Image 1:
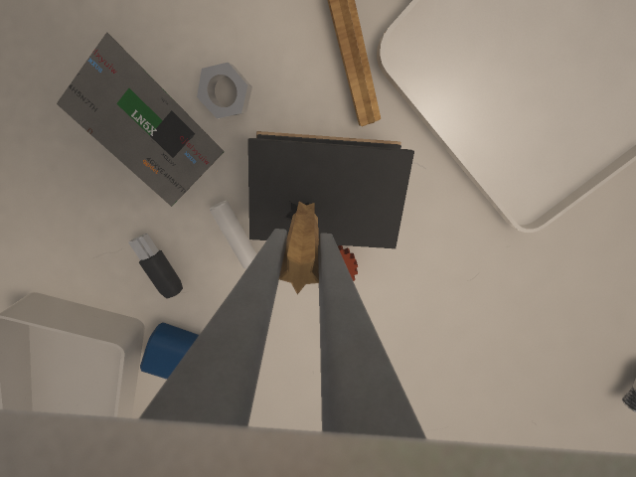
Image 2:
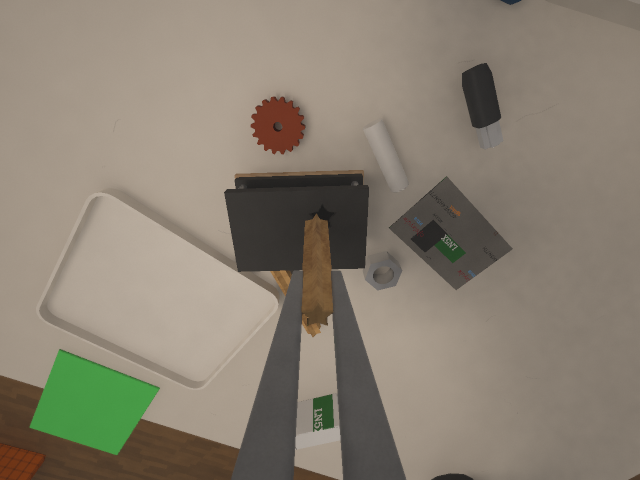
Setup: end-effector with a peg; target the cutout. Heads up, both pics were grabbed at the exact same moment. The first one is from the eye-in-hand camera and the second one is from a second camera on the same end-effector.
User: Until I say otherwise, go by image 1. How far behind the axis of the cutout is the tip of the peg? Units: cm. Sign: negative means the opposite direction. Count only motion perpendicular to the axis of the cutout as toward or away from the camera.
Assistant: -0.29

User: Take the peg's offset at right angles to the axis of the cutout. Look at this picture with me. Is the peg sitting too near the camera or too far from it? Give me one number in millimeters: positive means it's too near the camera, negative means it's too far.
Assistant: +2.9 mm

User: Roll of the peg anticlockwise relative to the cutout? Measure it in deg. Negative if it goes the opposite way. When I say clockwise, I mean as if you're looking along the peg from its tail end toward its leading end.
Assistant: -2

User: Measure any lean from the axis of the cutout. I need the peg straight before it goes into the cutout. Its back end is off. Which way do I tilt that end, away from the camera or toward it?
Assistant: Away from the camera.

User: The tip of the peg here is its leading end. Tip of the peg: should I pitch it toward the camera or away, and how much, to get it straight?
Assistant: Toward, 4°
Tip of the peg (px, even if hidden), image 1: (305, 212)
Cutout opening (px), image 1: (298, 214)
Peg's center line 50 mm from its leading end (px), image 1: (302, 242)
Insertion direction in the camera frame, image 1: [0.00, -0.40, 0.92]
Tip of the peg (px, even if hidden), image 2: (316, 223)
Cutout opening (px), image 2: (322, 217)
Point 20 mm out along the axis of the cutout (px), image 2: (323, 230)
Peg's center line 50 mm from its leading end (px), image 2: (316, 271)
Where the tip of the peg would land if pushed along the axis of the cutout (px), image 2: (316, 221)
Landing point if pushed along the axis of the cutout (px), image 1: (306, 210)

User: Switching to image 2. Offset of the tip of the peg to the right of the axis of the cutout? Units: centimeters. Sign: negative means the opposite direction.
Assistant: -0.40

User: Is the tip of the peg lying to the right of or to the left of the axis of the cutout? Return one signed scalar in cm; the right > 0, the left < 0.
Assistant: -0.40
